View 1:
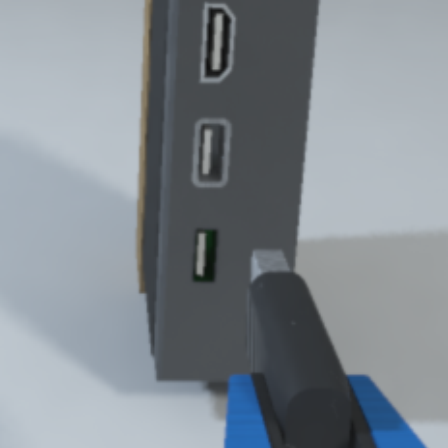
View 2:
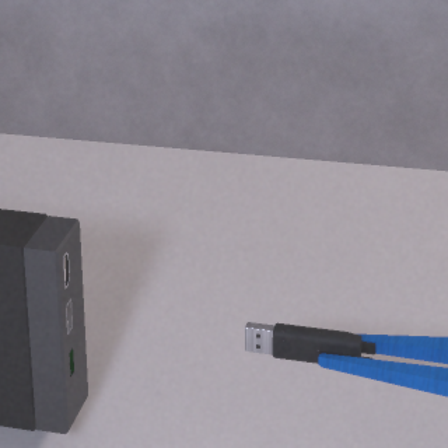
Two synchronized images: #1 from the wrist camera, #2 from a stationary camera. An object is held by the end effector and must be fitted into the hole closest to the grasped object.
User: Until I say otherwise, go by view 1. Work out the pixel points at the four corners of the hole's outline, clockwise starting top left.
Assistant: (200, 123), (225, 124), (221, 182), (197, 182)
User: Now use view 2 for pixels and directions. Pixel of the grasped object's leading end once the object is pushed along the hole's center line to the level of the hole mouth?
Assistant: (70, 313)
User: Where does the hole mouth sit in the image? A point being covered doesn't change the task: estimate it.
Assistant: (69, 316)
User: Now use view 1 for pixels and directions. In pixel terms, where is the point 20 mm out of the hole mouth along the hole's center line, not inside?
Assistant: (220, 180)
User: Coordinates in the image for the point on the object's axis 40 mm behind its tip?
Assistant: (306, 406)
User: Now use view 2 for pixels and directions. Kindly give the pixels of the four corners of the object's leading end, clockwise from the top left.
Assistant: (247, 321), (247, 345), (244, 351), (244, 327)
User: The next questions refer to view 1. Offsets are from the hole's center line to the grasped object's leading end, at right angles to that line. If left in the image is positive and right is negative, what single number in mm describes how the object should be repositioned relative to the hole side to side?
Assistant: +1.7 mm
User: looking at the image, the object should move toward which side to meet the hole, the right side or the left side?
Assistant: the left side
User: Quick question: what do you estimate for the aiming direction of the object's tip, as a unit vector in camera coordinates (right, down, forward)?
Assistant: [0.00, -0.40, 0.92]
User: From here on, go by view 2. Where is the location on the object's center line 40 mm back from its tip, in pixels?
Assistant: (341, 348)
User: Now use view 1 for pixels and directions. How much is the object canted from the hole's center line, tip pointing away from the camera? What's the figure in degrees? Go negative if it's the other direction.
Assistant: 0
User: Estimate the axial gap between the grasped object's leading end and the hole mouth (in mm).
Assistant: 77.4 mm
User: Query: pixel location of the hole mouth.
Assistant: (211, 153)
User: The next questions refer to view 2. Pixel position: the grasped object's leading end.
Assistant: (246, 336)
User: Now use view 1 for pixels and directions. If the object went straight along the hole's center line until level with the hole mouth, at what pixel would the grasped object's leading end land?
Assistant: (219, 151)
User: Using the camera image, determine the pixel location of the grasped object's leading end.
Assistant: (265, 286)
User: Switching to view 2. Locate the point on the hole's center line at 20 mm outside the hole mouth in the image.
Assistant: (113, 322)
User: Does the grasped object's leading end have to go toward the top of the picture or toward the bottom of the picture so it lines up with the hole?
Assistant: down
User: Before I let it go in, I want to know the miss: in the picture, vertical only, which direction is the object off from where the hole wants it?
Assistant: Up
